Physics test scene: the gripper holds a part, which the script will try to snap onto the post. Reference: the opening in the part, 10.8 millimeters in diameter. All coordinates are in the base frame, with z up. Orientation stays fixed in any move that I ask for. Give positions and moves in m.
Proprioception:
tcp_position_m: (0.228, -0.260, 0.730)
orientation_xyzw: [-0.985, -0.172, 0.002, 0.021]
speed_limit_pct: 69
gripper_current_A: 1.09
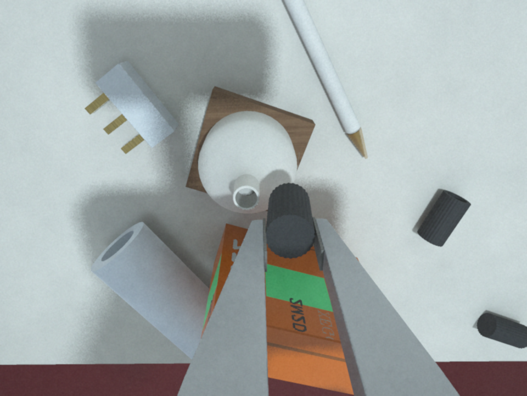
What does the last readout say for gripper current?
1.09 A
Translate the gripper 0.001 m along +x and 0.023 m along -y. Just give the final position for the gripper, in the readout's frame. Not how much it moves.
(0.229, -0.283, 0.730)
